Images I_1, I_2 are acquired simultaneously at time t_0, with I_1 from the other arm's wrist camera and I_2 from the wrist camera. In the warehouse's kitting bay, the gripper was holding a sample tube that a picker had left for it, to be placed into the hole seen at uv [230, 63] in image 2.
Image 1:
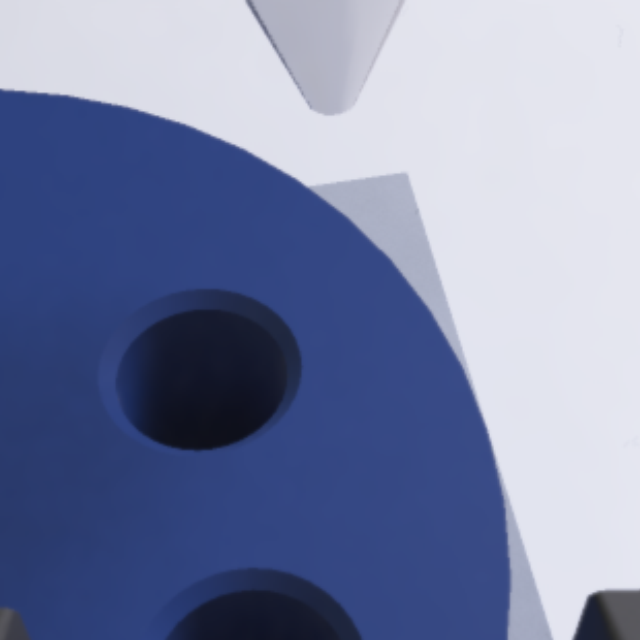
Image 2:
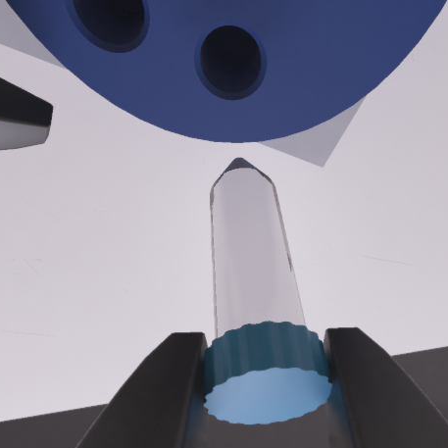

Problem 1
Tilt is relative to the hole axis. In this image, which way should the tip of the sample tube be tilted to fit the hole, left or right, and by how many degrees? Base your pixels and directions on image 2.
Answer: Right, 4 degrees

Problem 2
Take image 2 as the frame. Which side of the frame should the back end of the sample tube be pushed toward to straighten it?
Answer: Left

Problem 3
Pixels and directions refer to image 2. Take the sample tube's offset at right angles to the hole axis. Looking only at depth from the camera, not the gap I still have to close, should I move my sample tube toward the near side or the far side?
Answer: Toward the near side.

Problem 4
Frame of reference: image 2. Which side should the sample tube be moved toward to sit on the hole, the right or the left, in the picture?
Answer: left

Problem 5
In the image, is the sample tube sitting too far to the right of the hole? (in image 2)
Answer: Yes

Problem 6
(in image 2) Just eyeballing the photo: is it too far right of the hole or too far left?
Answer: It's too far right.
